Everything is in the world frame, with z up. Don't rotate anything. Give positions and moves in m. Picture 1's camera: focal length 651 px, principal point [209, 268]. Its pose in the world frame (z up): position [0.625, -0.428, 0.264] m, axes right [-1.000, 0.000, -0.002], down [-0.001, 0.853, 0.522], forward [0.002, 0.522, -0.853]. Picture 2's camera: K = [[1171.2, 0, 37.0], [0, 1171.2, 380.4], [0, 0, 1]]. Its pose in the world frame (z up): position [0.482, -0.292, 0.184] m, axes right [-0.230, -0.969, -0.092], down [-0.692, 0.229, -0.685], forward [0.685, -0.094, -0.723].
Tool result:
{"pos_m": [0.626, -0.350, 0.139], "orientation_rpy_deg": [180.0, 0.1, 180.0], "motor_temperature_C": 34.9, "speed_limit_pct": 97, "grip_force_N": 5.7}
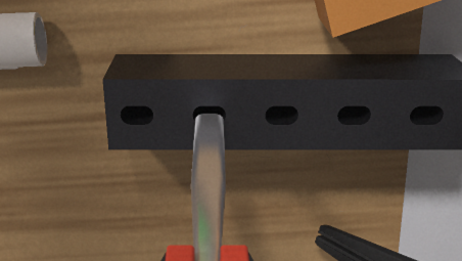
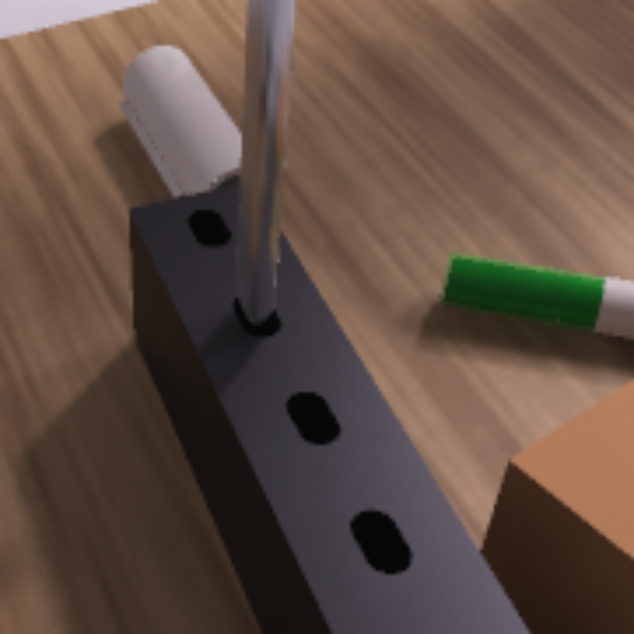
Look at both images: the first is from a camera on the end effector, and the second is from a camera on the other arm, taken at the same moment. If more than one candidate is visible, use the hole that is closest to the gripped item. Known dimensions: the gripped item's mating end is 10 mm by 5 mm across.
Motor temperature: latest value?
34.9 C

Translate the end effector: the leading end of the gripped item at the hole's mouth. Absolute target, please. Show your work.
Now at [0.626, -0.350, 0.139]
Move by [0.000, -0.001, -0.001]
x: 0.626 + 0.000 = 0.626
y: -0.350 - 0.001 = -0.351
z: 0.139 - 0.001 = 0.138
Answer: [0.626, -0.351, 0.138]
